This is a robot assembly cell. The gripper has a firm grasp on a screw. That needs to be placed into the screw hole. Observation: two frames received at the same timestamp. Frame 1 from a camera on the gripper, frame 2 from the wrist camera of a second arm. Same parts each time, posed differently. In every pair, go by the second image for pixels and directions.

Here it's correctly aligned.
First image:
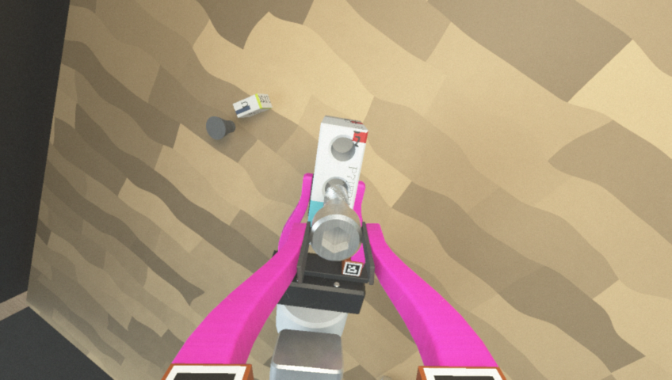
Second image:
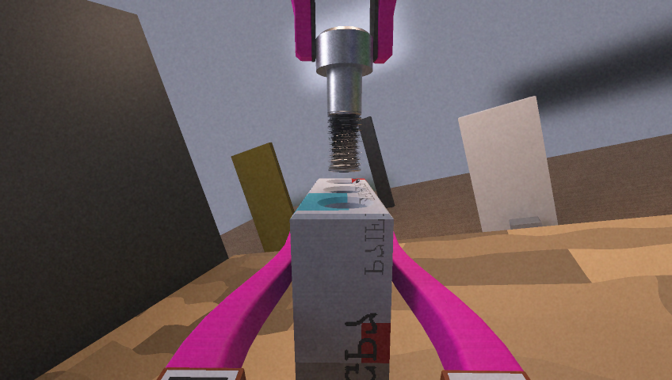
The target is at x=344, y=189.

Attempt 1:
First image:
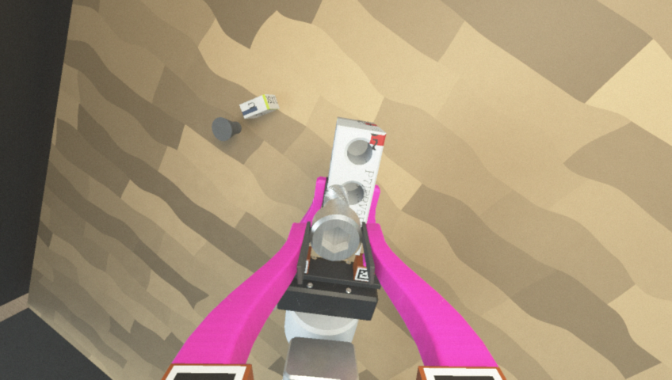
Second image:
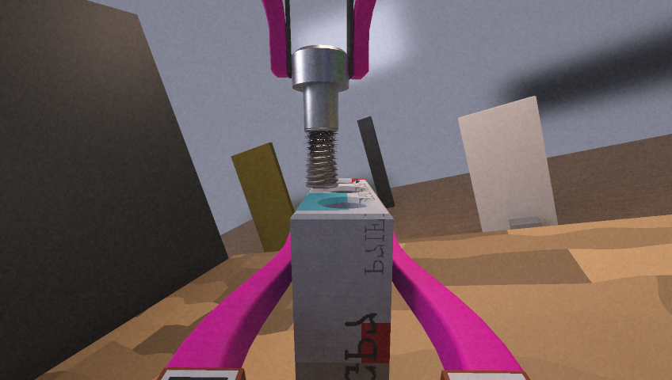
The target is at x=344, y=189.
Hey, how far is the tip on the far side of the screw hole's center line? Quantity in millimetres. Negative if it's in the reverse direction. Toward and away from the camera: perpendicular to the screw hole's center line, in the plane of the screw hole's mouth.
-0.7
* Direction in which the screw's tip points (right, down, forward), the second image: [0.01, 0.99, 0.16]

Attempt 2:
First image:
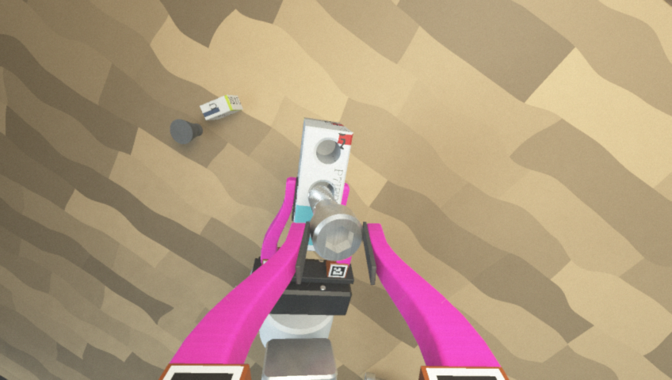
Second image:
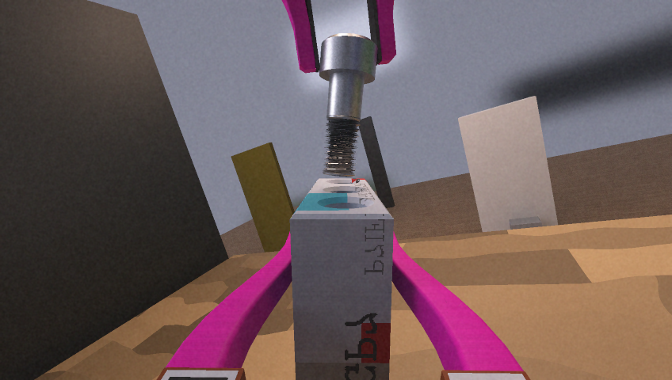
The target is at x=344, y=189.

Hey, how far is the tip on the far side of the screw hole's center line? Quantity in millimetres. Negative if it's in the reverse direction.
0.6
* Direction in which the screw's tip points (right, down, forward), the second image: [-0.08, 0.99, 0.14]

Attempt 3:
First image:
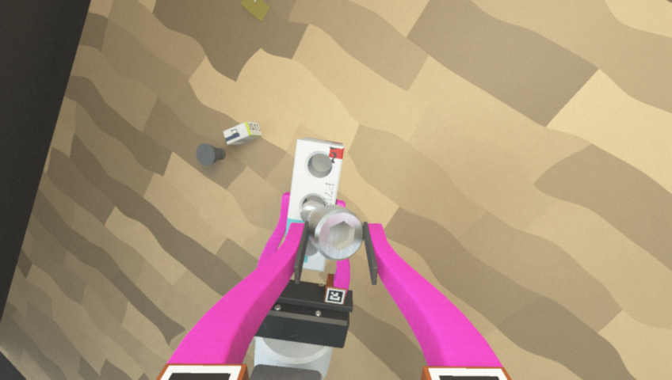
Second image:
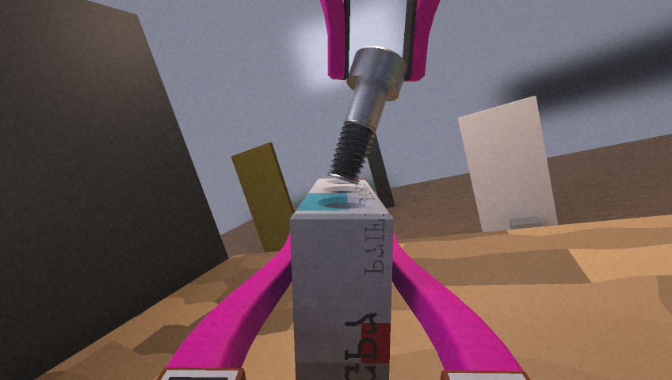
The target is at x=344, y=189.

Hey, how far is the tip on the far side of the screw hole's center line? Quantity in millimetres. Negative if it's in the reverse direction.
-1.7
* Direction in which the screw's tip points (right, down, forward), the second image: [-0.31, 0.95, 0.02]

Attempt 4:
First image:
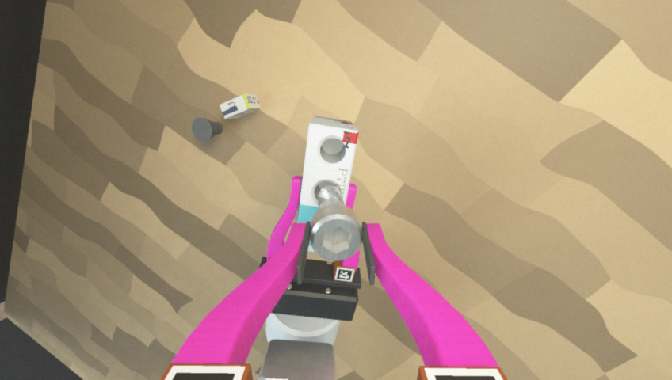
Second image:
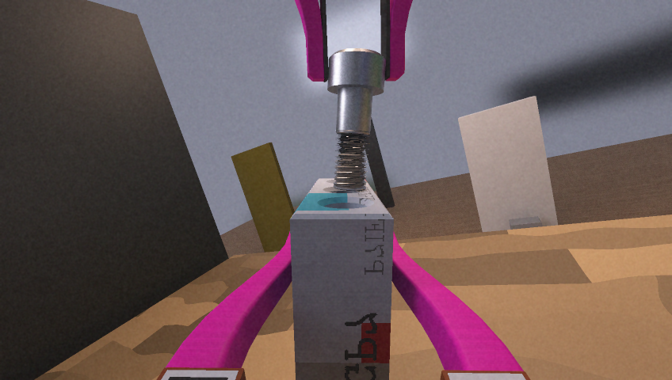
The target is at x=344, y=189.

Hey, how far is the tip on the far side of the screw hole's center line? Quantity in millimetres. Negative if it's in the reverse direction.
-0.7
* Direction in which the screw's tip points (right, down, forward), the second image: [-0.05, 0.99, 0.16]
